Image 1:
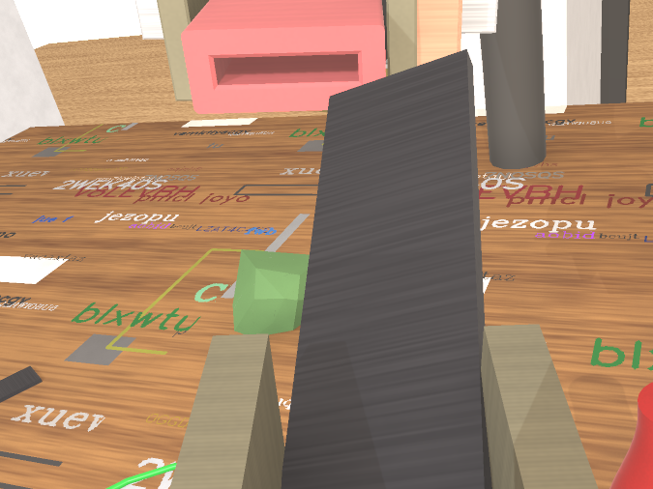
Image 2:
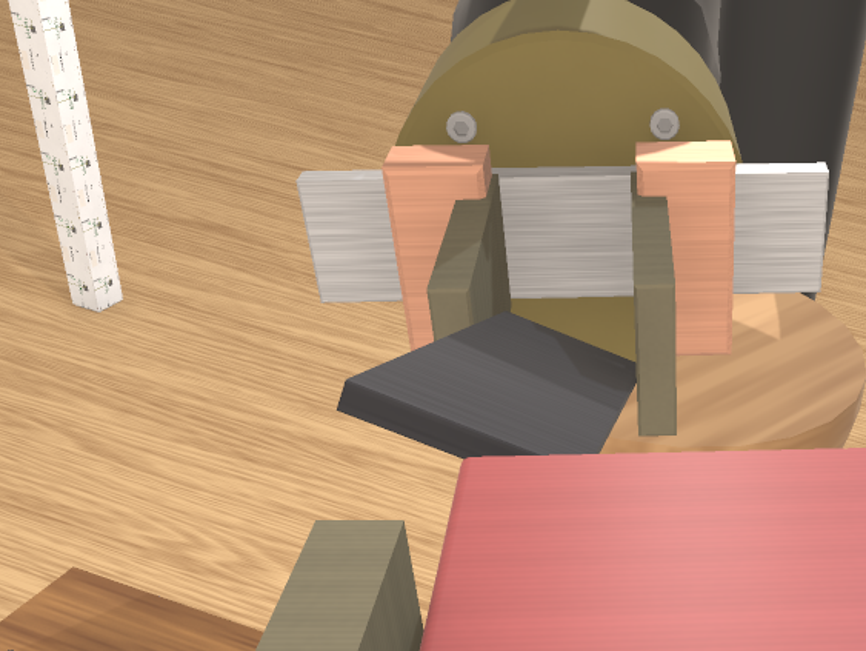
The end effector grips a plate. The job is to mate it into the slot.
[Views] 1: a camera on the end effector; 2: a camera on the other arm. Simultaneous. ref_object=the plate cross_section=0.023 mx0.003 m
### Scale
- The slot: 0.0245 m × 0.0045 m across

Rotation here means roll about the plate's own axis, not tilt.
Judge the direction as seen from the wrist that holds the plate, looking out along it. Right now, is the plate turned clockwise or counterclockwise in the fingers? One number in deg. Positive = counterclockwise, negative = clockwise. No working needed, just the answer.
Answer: 22.5
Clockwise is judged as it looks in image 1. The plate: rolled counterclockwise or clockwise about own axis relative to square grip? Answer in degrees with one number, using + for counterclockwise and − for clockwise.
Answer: 22.5
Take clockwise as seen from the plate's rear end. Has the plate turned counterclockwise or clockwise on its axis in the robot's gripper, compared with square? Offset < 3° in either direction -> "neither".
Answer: counterclockwise
